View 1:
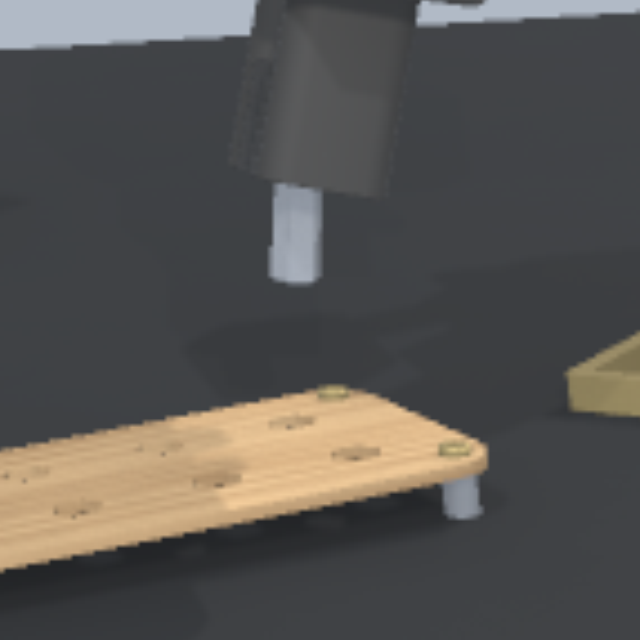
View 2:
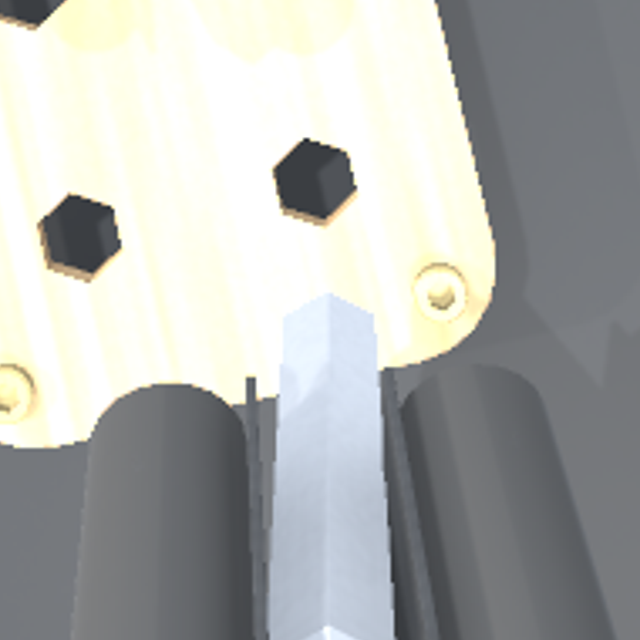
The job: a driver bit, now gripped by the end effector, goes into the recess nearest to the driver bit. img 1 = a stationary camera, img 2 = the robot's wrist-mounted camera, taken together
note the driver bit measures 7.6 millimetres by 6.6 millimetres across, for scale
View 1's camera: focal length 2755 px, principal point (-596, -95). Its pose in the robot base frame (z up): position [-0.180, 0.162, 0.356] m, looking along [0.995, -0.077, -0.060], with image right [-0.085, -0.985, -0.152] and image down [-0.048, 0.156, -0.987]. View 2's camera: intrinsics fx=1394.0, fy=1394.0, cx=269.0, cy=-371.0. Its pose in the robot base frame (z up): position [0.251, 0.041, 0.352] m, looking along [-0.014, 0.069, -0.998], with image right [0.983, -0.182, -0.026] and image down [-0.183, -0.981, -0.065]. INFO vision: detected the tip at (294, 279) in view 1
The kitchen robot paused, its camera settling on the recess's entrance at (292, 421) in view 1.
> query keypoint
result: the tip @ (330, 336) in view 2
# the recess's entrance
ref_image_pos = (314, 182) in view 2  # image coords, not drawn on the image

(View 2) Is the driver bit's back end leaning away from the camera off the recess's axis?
Yes
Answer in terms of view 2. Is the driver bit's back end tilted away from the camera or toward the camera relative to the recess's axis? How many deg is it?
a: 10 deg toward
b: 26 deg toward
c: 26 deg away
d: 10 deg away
d
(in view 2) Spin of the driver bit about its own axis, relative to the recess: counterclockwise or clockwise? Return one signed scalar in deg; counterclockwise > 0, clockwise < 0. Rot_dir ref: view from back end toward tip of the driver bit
-11
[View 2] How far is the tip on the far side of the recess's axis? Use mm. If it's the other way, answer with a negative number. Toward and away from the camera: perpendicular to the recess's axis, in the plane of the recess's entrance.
+3.5
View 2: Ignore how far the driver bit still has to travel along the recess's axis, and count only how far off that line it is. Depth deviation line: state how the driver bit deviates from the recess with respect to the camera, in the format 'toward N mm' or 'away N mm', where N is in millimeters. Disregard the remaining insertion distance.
away 3.5 mm
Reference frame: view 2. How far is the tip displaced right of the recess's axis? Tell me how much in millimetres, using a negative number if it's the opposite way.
+0.9
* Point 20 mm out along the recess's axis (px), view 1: (275, 299)
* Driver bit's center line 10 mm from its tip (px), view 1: (297, 218)
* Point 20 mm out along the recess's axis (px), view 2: (316, 272)
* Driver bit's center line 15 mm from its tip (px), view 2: (330, 485)
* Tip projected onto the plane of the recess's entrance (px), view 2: (325, 223)
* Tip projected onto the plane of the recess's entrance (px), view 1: (313, 417)
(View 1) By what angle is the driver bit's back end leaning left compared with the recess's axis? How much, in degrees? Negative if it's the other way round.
-10
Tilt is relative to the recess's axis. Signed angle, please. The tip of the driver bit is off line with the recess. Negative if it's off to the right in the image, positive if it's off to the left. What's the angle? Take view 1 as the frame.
10°
